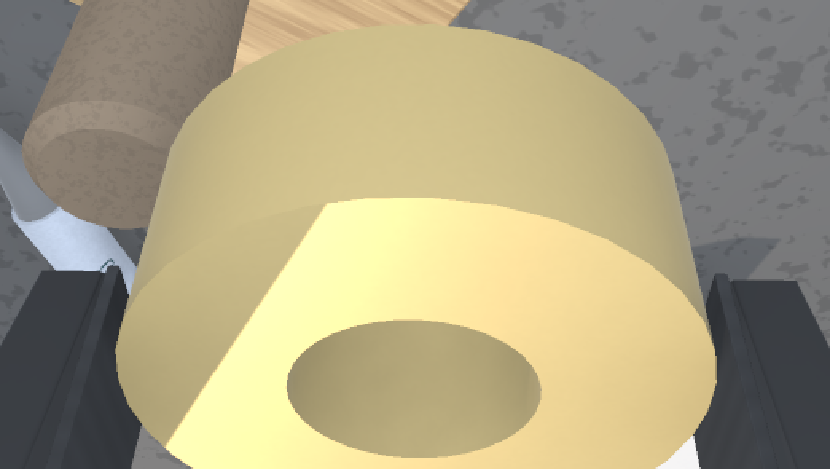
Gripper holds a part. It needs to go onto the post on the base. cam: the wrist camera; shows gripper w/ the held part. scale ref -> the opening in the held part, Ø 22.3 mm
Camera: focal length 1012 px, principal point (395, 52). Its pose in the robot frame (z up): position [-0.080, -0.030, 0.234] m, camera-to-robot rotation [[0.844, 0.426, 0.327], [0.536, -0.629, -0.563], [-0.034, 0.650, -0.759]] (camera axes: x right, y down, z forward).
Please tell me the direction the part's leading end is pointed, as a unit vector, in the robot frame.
[0.00, 0.00, -1.00]
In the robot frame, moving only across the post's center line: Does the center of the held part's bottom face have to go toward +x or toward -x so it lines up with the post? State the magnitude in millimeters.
28.1 mm -x
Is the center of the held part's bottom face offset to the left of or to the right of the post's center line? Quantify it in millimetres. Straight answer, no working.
31.6 mm right
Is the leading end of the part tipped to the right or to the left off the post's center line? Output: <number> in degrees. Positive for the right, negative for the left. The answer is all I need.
0
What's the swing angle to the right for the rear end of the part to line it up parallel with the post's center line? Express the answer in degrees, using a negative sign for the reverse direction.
0
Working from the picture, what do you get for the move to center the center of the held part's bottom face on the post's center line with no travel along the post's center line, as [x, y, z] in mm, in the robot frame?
[-28.1, -15.1, 0.0]
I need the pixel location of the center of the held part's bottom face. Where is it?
(417, 218)
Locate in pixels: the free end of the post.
(110, 181)
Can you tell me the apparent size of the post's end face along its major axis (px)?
150
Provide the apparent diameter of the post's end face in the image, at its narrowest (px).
95
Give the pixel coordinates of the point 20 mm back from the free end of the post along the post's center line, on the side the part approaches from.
(54, 350)
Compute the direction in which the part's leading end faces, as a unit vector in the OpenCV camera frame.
[0.03, -0.65, 0.76]
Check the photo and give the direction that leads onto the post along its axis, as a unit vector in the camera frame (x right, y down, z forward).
[0.03, -0.65, 0.76]
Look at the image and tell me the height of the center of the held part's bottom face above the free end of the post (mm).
1.9
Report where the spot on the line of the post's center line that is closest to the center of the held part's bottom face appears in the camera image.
(105, 195)
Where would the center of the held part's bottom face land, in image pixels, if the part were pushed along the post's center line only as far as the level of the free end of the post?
(417, 204)
